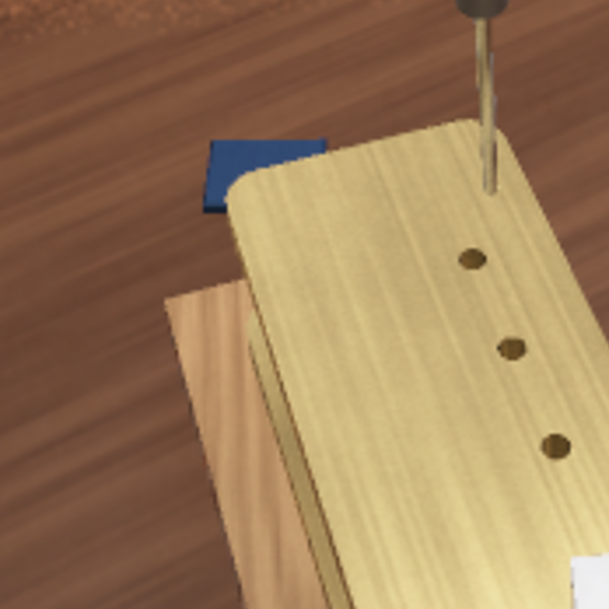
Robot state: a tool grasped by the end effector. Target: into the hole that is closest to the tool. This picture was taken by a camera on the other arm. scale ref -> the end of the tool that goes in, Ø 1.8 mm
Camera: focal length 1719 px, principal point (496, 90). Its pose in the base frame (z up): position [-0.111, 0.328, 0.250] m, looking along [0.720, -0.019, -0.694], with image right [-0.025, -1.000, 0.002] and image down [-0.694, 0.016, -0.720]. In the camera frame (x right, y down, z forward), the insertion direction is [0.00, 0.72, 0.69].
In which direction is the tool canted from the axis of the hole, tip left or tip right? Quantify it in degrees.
1° right

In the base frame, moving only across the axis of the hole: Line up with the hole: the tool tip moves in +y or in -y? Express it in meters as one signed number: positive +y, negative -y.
+0.002

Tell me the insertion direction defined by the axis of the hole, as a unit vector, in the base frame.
[0.00, 0.00, -1.00]

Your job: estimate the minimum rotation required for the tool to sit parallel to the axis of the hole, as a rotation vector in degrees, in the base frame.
[2, 10, 0]

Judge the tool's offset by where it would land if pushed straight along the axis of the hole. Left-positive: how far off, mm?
-2 mm

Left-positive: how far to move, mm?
2 mm

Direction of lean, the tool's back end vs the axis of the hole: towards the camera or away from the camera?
towards

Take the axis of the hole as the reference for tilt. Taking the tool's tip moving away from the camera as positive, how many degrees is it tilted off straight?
10°

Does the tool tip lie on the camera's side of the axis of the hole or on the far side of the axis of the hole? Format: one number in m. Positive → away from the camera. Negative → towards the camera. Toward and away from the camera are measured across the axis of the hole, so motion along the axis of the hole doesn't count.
0.000
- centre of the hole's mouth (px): (472, 259)
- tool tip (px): (491, 199)
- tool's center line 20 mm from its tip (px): (487, 110)
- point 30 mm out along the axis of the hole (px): (470, 96)
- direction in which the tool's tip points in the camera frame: [0.02, 0.58, 0.81]
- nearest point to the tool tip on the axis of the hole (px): (472, 202)
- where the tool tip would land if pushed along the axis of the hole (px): (491, 256)
